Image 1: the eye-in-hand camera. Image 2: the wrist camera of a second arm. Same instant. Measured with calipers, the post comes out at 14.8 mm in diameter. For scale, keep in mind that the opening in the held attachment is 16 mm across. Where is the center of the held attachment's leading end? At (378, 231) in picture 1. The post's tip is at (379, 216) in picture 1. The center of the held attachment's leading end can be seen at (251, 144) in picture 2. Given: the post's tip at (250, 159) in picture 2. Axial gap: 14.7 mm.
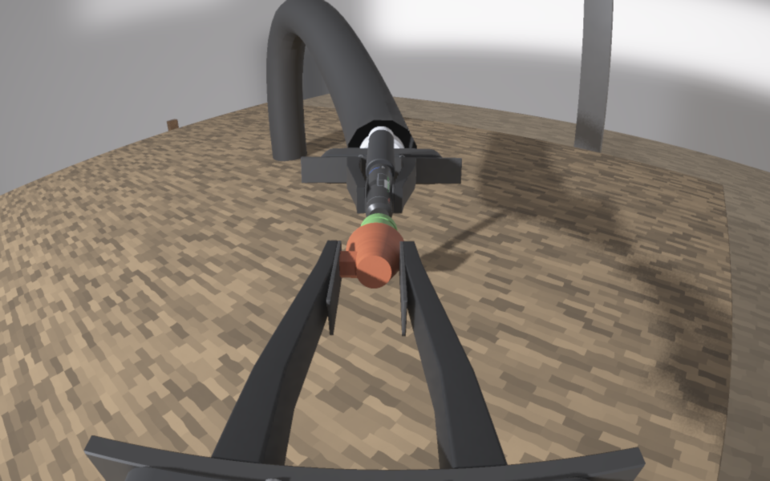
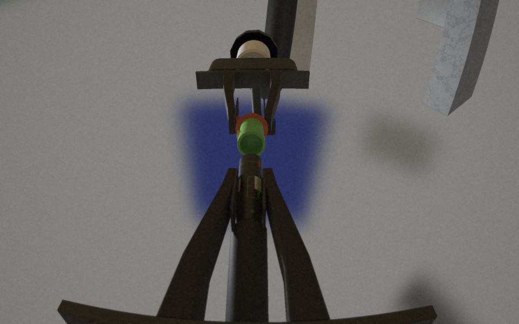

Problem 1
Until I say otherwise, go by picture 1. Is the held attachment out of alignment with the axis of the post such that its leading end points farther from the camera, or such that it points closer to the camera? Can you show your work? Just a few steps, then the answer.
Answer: If it were straight, the held attachment would be seen about 34° from end-on
It's seen about 14° from end-on
Its rear end leans 34 - 14 = 20° closer to the camera, so its leading end points farther from the camera
Answer: Farther
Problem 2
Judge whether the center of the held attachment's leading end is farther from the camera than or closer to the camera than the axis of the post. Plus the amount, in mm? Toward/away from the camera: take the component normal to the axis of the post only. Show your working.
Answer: Leading end at (378, 231), post at (379, 216)
Gap along the axis ≈ 14.7 mm
Pushed straight on, it lands at (379, 216)
Its miss has a component of 0.6 px farther from the camera
Scale that way ≈ 1.54 px/mm
Offset = 0.6 / 1.54 = 0.4 mm
Answer: 0.4 mm farther
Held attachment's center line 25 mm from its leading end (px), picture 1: (377, 244)
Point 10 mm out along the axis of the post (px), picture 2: (251, 149)
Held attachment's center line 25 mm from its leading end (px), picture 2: (251, 133)
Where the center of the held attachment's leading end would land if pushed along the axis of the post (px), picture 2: (250, 159)
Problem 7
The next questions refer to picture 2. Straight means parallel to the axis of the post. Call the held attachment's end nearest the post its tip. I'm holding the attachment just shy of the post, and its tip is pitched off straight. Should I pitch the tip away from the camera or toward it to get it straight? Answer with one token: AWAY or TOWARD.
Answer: AWAY
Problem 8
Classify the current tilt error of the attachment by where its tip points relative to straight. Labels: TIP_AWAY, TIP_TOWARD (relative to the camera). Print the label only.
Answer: TIP_TOWARD
